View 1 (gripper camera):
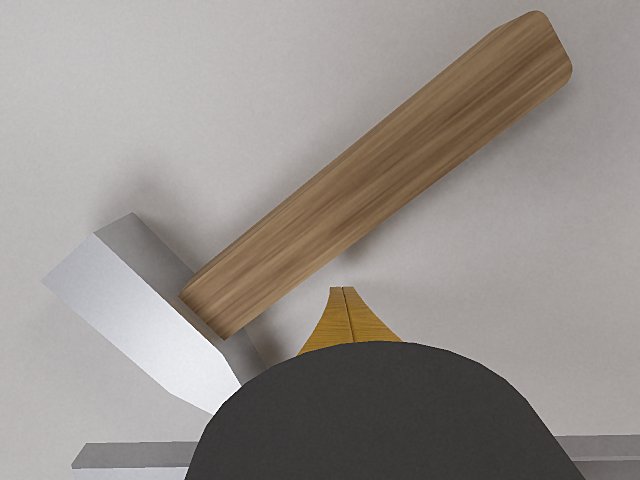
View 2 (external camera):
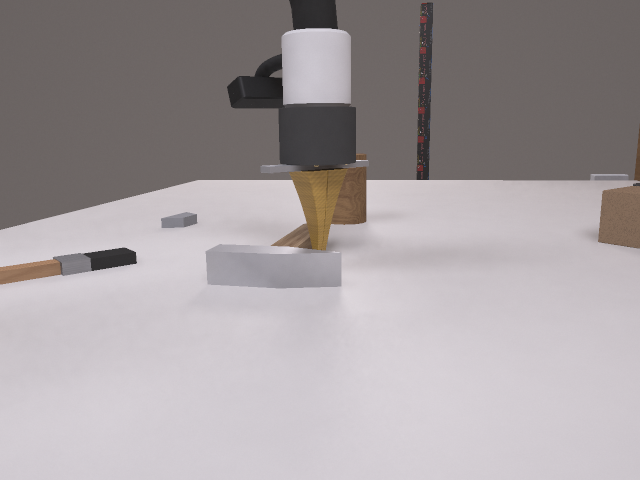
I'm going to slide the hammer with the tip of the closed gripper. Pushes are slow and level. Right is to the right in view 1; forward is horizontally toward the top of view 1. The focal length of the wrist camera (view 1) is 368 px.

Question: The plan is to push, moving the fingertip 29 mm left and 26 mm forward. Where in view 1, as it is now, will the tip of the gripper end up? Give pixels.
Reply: (272, 234)

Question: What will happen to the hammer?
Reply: It slides, and turns counterclockwise by about 25° (seen from above).
